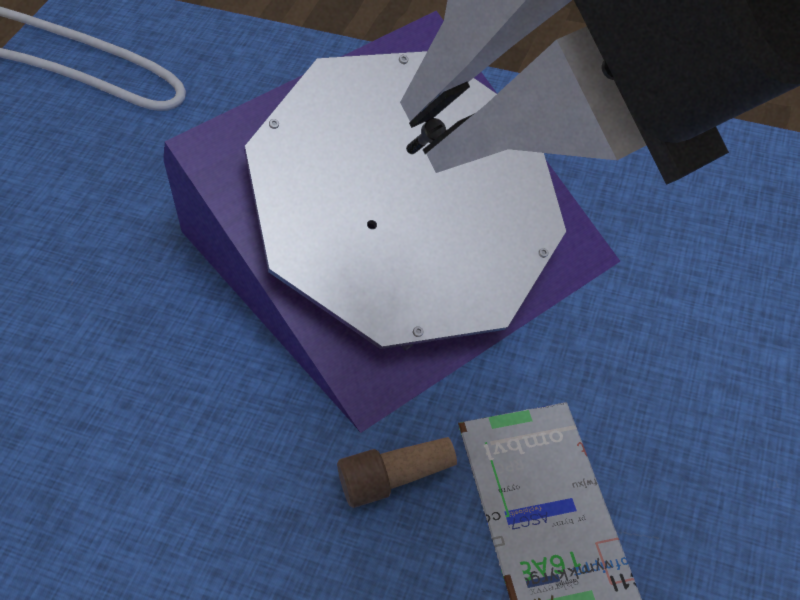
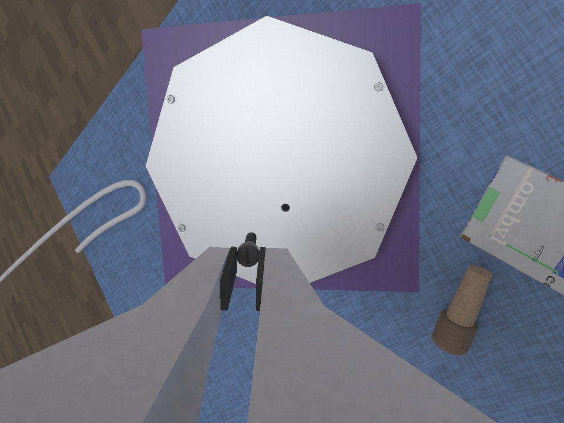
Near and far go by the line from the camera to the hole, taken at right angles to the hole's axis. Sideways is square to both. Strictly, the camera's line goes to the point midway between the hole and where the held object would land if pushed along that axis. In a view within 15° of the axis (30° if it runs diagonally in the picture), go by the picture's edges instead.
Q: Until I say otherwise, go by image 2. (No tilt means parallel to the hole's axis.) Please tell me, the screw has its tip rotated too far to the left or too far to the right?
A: Too far to the left.
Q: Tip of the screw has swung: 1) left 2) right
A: 1
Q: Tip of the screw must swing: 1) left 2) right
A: 2
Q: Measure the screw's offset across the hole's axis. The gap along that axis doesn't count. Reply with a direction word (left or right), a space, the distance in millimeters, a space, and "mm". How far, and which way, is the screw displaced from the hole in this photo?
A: left 1 mm
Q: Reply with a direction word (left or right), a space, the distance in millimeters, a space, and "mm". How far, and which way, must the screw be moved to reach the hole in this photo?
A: right 1 mm
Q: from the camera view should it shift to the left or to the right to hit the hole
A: to the right
